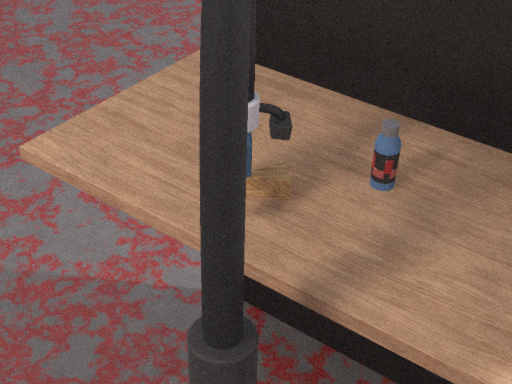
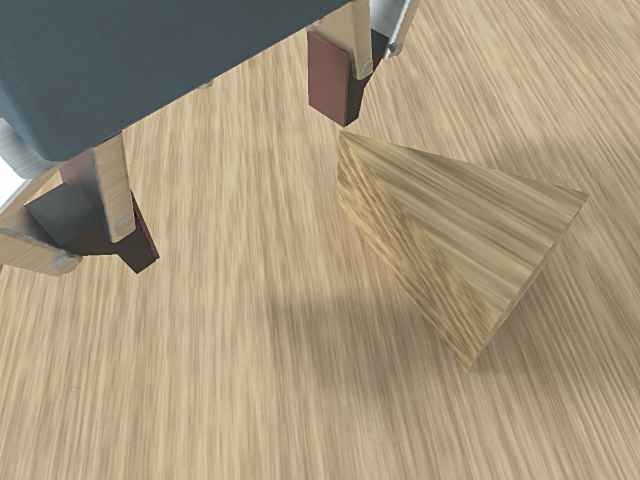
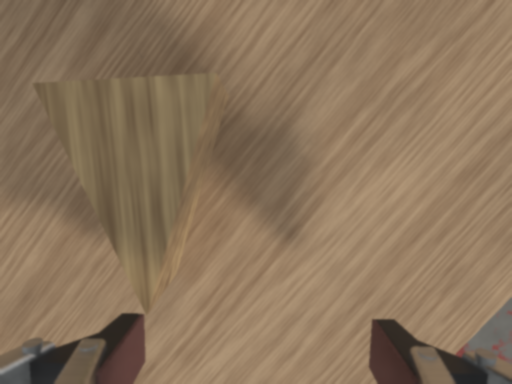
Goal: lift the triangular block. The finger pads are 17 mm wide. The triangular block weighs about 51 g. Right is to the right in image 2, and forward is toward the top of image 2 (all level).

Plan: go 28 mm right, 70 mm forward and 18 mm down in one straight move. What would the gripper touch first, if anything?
Nothing
